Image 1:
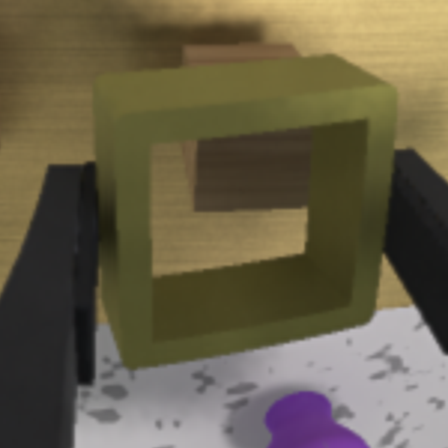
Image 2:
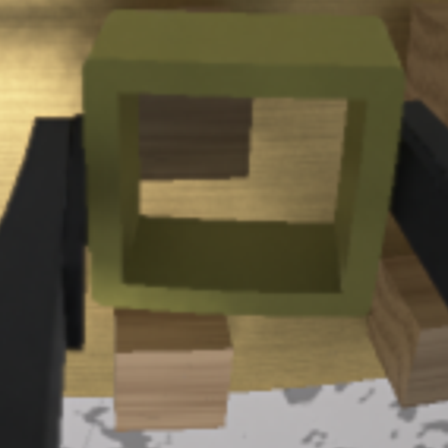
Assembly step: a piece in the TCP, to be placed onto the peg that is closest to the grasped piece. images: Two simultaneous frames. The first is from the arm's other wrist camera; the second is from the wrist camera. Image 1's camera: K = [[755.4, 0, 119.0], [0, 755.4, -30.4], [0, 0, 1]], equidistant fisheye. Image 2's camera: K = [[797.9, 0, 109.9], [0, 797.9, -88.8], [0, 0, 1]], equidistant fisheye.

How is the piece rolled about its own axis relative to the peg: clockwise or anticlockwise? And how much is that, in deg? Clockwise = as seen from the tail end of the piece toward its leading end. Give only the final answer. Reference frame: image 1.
1.1° anticlockwise
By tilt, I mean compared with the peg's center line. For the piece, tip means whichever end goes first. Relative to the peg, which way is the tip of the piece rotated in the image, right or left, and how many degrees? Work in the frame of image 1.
Left, 11.2 degrees
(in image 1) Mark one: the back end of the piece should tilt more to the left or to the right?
left
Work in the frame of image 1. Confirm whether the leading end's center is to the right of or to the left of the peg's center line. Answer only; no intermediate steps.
Left
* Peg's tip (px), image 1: [260, 155]
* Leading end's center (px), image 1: [221, 184]
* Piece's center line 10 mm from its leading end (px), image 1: [250, 221]
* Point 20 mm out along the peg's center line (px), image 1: [294, 242]
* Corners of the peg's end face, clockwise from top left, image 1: [198, 96], [328, 93], [315, 207], [193, 212]
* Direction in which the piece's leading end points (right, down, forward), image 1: [-0.19, -0.14, 0.97]
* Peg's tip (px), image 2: [184, 120]
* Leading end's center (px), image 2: [241, 136]
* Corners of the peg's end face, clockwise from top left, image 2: [116, 56], [255, 54], [248, 178], [115, 181]
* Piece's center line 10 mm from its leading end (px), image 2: [238, 184]
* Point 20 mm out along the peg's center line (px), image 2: [204, 204]
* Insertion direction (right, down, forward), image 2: [-0.01, -0.15, 0.99]
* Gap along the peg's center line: 0.6 cm
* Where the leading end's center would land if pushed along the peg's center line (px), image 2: [232, 114]
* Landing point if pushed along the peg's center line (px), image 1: [214, 160]
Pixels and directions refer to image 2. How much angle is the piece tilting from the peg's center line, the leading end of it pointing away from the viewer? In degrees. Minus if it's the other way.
-0.9
